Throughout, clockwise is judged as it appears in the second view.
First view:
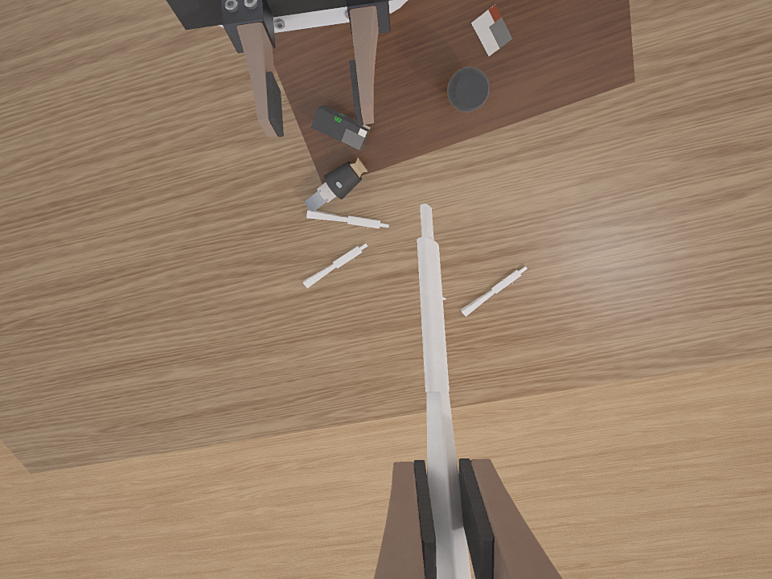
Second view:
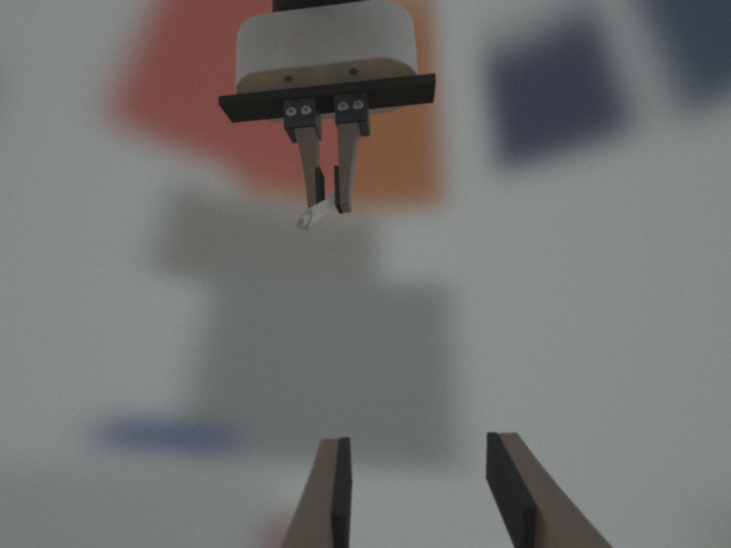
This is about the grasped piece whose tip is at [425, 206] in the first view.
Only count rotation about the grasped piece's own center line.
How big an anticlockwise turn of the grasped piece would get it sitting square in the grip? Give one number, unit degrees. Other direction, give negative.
31
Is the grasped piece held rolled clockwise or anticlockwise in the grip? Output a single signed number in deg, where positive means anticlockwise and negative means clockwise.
-31
